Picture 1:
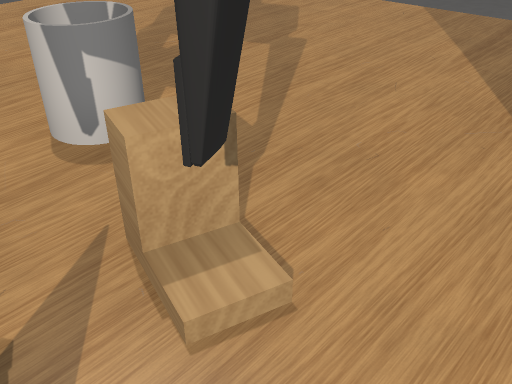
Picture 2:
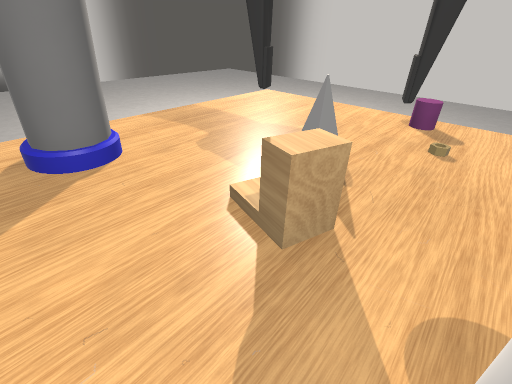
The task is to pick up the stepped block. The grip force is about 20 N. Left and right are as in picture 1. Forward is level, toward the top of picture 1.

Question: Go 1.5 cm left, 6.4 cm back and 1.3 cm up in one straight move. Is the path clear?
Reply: Yes.
